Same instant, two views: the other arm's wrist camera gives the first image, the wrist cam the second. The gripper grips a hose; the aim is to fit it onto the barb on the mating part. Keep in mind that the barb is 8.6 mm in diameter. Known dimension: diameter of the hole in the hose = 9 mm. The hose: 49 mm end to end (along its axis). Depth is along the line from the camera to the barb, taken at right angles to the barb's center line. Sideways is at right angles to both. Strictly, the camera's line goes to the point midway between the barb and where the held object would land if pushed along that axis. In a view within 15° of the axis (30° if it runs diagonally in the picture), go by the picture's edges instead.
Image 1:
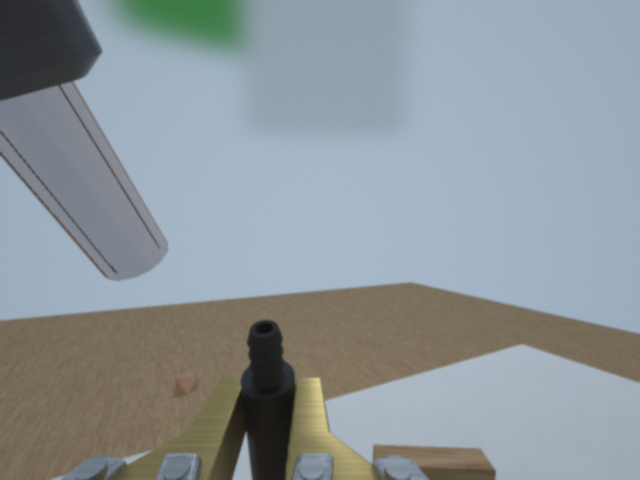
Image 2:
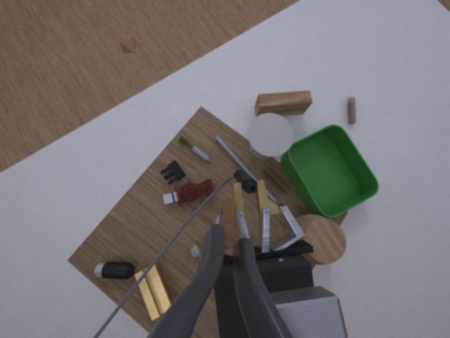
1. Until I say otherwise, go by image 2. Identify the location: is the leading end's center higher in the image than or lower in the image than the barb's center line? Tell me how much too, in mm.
8.2 mm lower
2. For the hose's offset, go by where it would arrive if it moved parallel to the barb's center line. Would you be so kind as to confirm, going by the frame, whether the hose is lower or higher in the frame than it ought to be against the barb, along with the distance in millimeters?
Lower, 8.2 mm
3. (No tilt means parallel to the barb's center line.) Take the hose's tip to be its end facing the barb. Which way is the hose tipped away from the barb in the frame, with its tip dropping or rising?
rising
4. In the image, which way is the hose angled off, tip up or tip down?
Tip up
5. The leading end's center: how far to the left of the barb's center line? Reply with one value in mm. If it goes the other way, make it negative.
21.9
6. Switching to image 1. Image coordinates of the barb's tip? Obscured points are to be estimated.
(264, 328)
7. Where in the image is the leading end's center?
(136, 257)
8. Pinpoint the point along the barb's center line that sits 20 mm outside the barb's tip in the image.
(258, 250)
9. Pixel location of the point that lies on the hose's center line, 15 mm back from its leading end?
(90, 192)
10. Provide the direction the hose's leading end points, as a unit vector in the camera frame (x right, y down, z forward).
[0.09, 0.74, 0.67]
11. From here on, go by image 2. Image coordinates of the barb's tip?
(252, 189)
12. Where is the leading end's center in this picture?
(227, 205)
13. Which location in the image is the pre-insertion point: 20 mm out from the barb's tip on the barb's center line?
(257, 194)
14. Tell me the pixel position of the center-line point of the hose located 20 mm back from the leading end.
(228, 224)
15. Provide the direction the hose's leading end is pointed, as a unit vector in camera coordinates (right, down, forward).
[0.00, -0.46, 0.89]
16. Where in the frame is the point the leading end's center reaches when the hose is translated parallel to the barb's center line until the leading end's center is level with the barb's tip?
(226, 199)
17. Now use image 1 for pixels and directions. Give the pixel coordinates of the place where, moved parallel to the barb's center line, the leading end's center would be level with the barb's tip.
(156, 344)
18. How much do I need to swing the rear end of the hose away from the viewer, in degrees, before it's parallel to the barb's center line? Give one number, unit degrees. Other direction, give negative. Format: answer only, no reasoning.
18
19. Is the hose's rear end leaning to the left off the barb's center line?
yes
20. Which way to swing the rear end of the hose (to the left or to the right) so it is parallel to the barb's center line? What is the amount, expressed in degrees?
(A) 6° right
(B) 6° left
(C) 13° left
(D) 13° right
D
